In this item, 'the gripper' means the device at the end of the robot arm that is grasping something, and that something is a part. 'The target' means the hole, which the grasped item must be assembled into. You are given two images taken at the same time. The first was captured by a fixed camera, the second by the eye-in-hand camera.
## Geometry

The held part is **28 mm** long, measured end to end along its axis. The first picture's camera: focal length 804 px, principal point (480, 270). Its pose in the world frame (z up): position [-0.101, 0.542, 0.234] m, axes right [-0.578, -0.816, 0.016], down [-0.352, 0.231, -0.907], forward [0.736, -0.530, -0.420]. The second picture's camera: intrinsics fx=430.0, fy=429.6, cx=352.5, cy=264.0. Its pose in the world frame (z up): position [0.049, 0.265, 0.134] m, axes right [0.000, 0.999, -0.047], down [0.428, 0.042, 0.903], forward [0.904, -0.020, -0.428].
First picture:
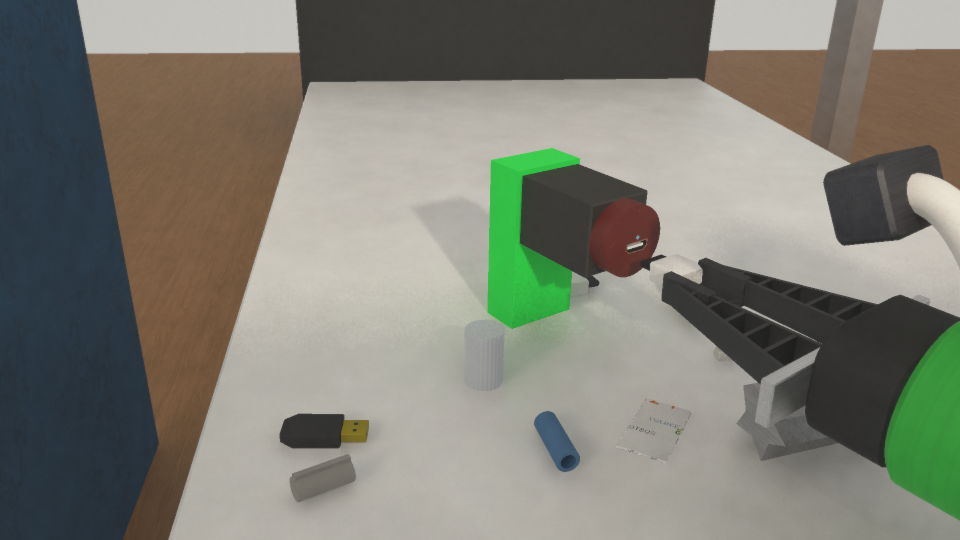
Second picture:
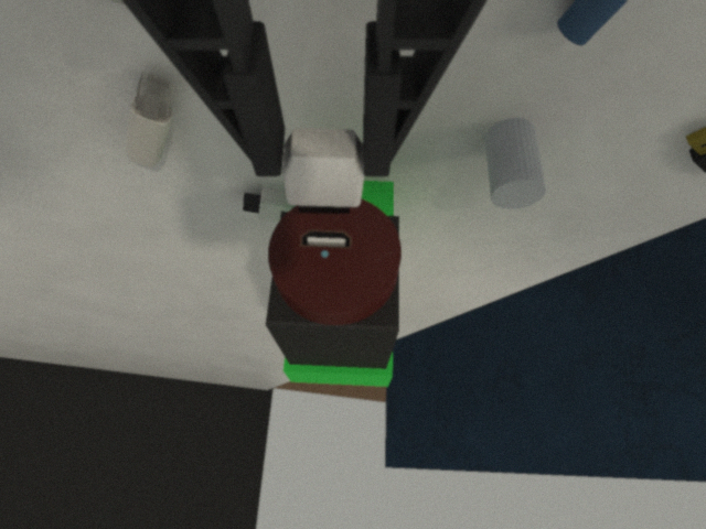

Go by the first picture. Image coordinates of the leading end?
(650, 261)
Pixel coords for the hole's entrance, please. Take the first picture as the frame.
(636, 246)
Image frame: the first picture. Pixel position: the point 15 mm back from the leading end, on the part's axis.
(671, 270)
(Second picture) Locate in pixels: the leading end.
(324, 206)
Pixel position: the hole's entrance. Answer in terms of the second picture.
(326, 238)
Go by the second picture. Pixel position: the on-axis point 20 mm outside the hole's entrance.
(321, 201)
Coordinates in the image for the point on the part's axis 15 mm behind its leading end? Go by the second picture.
(324, 176)
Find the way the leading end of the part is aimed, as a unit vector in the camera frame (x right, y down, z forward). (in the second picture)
[-0.06, 0.37, 0.93]
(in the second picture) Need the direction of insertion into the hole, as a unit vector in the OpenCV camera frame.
[0.00, 0.43, 0.90]
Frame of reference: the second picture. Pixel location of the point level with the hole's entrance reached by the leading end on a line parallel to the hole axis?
(326, 225)
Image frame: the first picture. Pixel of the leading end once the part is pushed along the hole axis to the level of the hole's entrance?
(635, 254)
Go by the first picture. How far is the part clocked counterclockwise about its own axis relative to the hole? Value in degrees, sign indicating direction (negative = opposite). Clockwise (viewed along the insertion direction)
3
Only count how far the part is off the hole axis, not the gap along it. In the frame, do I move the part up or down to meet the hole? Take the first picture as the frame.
up
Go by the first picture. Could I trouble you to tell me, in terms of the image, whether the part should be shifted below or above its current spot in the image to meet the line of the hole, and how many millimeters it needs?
Above, 4 mm
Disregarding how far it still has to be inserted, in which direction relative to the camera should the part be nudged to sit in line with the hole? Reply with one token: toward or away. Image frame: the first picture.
toward
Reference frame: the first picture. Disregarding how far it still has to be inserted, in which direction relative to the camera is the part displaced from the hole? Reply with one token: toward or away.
away
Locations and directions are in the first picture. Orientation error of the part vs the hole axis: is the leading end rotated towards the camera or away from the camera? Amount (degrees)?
5 degrees away
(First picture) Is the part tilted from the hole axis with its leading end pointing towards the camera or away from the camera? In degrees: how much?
5 degrees away
